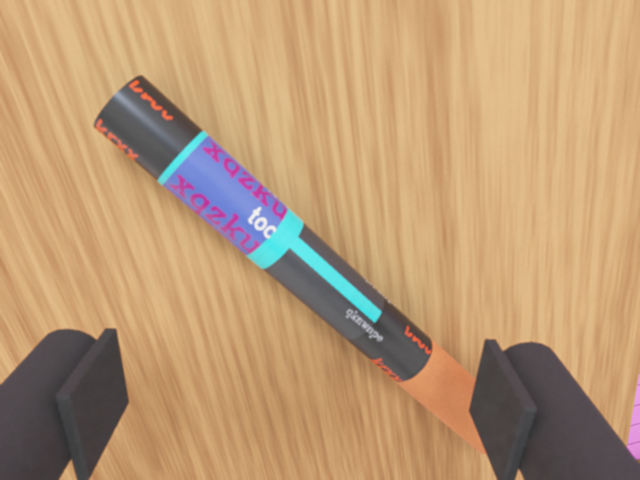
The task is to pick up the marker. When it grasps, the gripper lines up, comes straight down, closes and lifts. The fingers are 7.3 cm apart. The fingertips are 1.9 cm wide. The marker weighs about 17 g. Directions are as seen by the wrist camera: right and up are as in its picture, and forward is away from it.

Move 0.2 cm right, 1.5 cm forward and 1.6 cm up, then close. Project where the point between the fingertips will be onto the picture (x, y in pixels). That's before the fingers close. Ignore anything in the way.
(310, 286)

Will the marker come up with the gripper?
No.
